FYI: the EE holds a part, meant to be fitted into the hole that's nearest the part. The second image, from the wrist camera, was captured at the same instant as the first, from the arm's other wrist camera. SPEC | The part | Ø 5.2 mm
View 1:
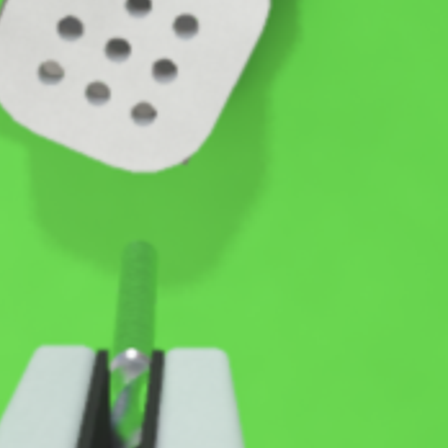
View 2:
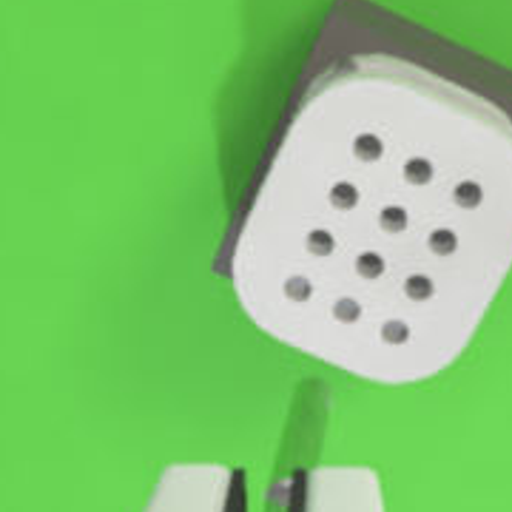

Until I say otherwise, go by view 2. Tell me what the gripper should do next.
It's lined up and straight, so push it straight in.
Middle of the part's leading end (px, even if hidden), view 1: x=139, y=254
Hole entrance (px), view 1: x=164, y=71
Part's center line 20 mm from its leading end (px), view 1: x=134, y=332
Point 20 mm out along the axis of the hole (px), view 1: x=160, y=104
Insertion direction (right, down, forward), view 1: [-0.01, -0.38, 0.92]
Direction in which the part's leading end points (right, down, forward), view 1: [-0.04, -0.41, 0.91]
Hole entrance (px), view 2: x=343, y=196
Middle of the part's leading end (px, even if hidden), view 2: x=313, y=393
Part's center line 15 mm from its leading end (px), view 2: x=301, y=446
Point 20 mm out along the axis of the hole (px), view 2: x=337, y=231
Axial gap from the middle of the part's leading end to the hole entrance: 82.9 mm
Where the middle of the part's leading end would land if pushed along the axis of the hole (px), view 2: x=343, y=196
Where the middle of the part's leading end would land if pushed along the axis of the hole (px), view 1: x=164, y=70
